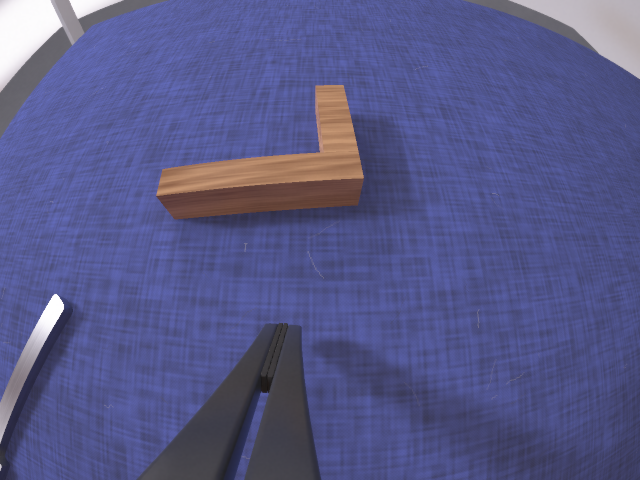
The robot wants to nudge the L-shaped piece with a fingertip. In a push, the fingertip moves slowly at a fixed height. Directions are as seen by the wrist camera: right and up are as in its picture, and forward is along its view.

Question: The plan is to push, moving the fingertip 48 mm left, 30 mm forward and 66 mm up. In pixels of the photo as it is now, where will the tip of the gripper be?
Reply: (199, 179)

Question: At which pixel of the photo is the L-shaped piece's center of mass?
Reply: (287, 163)

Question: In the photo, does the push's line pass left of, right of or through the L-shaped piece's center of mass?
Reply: Left of it

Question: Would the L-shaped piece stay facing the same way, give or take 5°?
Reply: No

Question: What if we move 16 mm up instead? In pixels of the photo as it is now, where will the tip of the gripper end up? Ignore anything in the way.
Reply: (282, 290)

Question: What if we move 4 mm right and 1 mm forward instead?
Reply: (294, 329)
